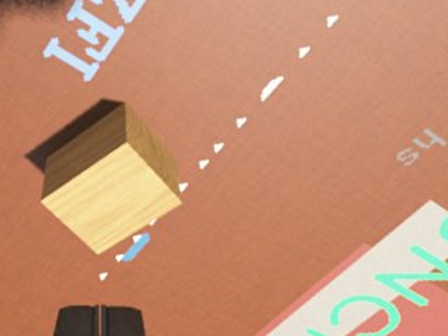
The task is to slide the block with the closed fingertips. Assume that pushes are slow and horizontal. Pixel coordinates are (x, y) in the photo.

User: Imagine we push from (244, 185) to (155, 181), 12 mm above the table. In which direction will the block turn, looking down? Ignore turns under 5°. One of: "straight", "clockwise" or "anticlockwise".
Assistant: straight

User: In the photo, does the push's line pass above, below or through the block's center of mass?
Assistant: Through it

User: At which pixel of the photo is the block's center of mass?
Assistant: (111, 179)

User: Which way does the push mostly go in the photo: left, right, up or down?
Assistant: left
